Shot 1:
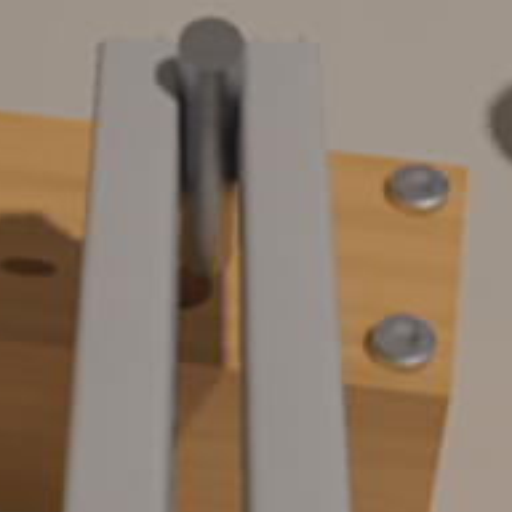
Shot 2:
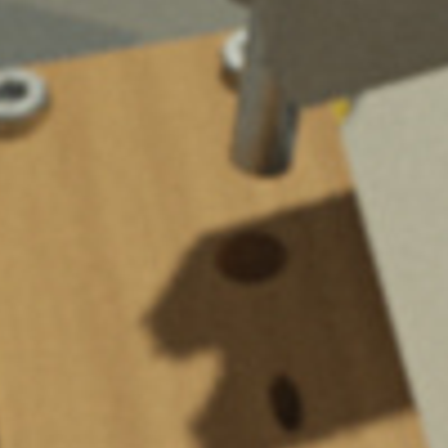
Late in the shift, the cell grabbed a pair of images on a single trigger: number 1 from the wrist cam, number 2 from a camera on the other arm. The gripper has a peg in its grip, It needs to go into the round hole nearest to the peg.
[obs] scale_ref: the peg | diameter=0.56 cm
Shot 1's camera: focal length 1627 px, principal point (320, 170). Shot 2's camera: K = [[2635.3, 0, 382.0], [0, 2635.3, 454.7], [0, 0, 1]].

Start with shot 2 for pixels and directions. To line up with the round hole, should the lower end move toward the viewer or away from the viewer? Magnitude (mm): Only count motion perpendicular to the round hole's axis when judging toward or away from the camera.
Toward, 2.9 mm

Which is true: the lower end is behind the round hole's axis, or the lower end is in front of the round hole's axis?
Behind

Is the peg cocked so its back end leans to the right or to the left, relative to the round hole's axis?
Right
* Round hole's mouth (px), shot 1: (183, 286)
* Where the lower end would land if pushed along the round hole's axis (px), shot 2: (269, 231)
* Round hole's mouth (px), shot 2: (251, 257)
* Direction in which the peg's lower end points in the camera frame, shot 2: [-0.17, 0.71, 0.68]
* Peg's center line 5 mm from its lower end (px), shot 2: (268, 110)
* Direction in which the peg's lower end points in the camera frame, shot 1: [-0.07, 0.51, 0.86]
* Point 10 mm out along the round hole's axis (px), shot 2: (240, 171)
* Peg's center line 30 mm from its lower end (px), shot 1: (209, 92)
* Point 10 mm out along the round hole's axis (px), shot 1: (183, 223)
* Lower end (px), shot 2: (260, 158)
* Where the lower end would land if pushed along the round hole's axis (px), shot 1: (206, 303)
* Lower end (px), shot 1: (206, 251)
